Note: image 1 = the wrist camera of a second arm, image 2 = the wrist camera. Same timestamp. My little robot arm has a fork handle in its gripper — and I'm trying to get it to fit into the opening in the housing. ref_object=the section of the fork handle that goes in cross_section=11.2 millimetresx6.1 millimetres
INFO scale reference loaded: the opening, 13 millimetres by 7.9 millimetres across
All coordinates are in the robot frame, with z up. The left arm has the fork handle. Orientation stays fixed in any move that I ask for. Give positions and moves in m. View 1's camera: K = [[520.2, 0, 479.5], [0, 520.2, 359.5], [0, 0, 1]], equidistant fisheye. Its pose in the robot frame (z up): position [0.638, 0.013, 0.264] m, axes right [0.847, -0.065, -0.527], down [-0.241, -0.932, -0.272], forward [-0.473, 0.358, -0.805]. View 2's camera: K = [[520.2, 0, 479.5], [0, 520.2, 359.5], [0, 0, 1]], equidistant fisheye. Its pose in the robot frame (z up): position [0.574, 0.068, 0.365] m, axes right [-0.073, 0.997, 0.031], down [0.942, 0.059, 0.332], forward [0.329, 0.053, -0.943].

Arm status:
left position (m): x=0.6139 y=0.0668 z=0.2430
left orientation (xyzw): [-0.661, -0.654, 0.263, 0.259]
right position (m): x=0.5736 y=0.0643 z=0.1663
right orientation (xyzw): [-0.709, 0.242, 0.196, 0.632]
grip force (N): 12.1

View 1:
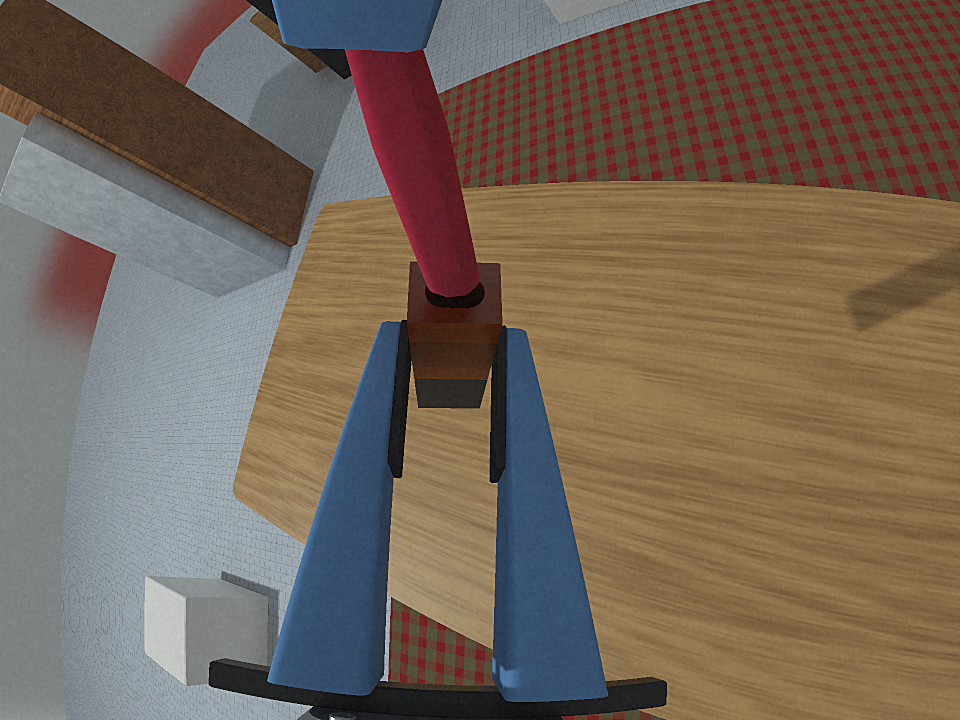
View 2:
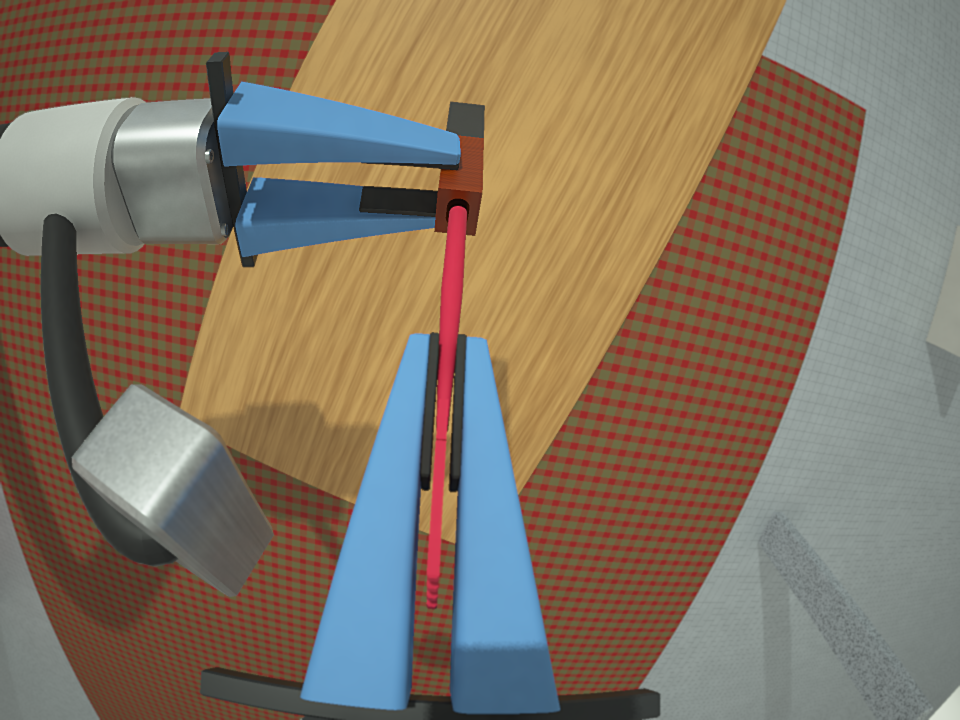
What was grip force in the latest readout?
12.1 N
